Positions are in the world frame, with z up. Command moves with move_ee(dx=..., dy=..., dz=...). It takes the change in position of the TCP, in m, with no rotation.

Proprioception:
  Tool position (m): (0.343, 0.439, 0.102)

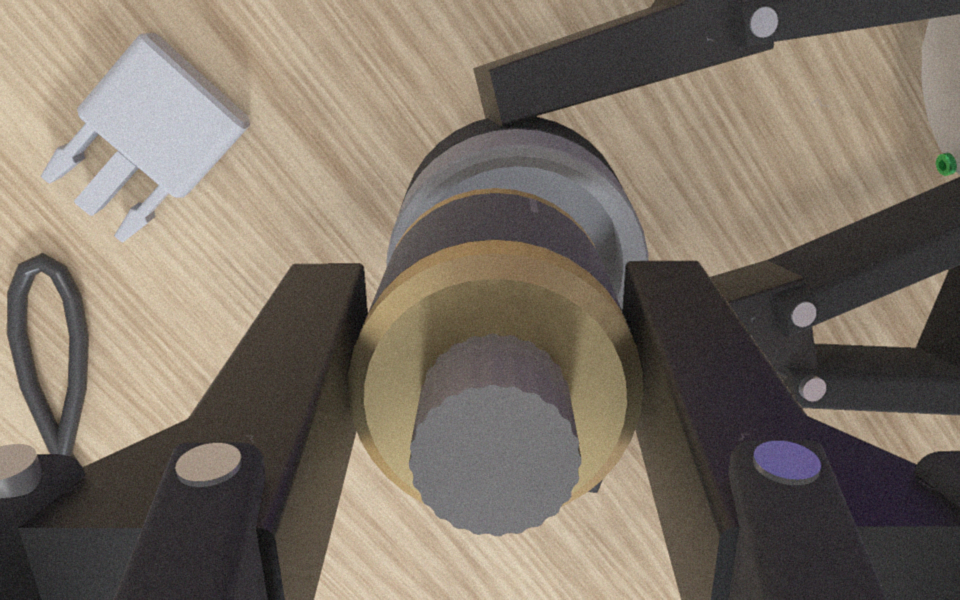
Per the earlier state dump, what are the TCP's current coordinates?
(0.343, 0.439, 0.102)
